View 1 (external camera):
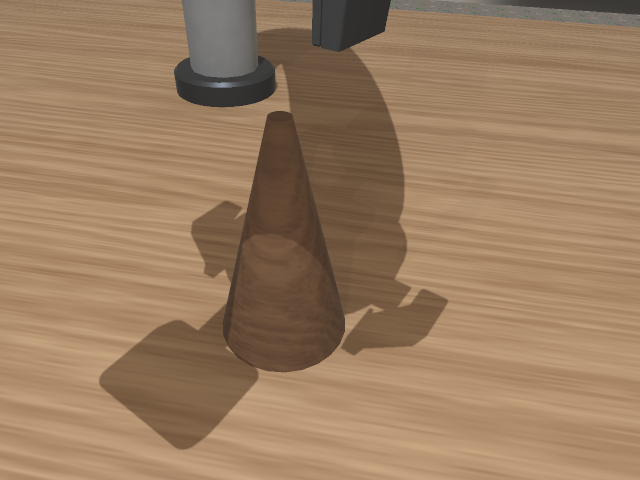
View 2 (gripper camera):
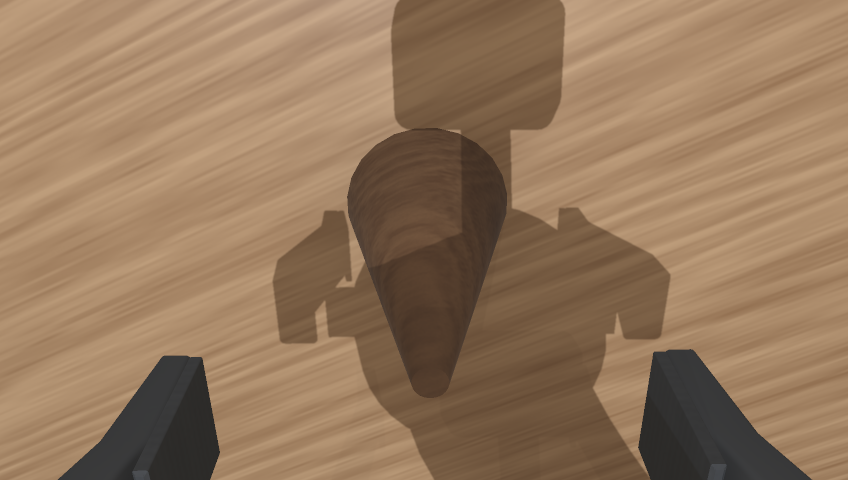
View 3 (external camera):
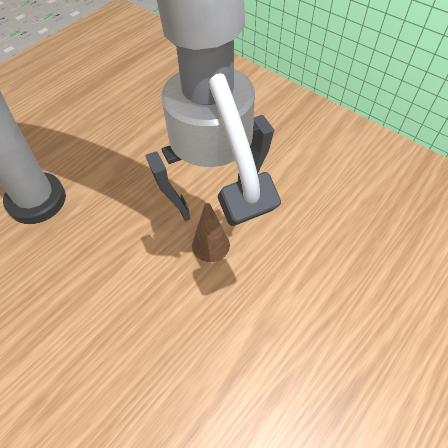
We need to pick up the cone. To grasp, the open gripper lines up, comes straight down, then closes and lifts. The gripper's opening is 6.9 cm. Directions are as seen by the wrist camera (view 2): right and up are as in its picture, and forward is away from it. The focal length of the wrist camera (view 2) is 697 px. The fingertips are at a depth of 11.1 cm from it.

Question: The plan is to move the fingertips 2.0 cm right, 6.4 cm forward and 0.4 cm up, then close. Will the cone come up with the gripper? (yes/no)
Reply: yes
